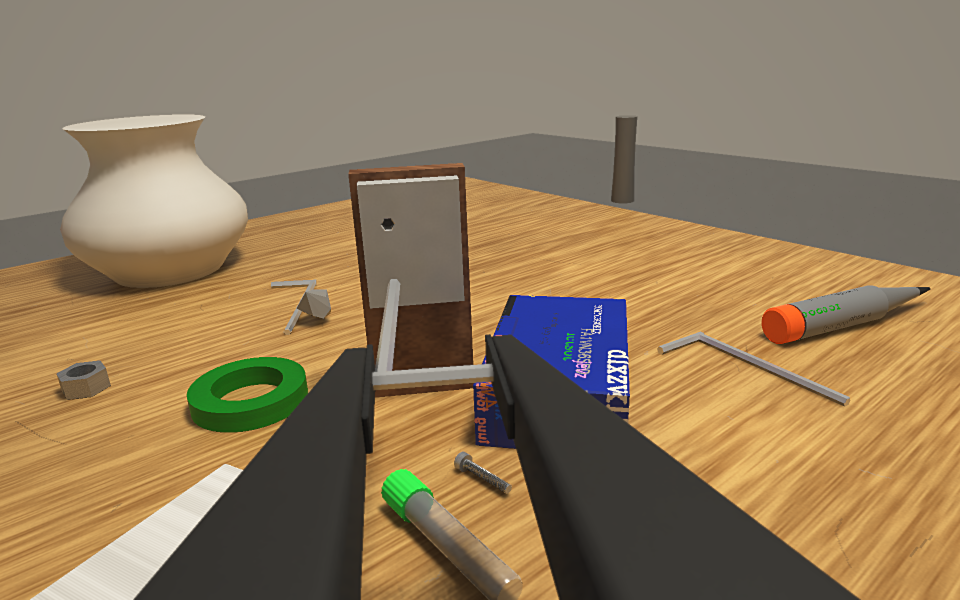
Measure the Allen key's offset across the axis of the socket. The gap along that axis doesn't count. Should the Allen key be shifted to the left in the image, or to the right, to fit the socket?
It should be shifted to the left.
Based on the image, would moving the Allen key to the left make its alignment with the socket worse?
No
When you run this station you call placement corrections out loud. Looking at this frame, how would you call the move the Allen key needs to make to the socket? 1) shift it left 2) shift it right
1
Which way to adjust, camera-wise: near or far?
Near.
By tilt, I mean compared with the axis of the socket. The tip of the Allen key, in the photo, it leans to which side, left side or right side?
right
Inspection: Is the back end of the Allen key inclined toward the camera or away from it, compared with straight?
The back end is inclined 2° toward the camera.
